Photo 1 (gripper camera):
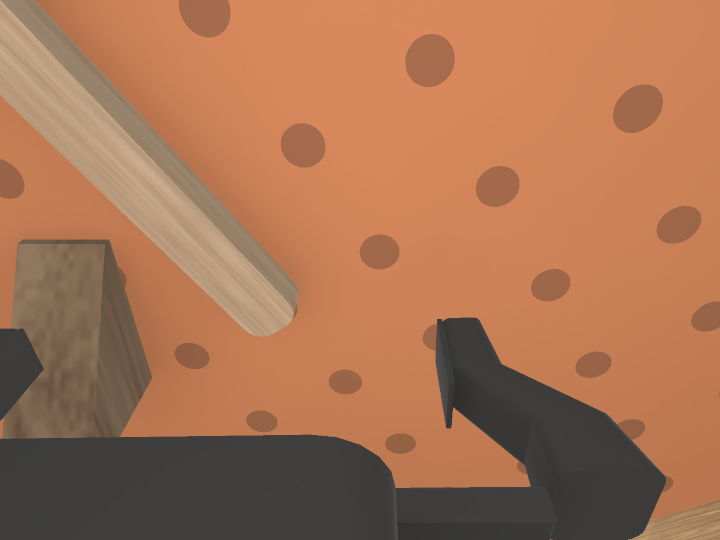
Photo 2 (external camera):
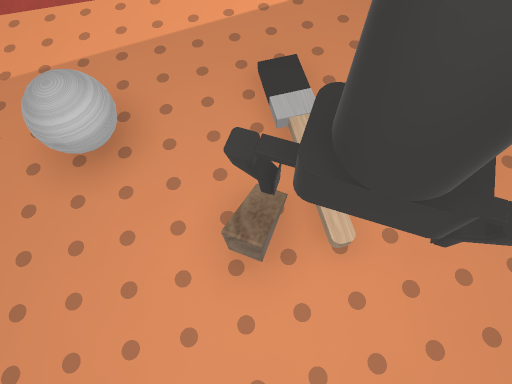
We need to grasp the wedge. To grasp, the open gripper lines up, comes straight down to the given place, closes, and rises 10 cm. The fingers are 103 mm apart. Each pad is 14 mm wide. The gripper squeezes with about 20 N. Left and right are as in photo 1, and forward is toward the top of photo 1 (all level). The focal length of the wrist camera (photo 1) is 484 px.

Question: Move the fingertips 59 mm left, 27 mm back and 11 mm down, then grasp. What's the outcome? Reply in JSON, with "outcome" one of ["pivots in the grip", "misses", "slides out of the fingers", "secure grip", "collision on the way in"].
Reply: {"outcome": "secure grip"}
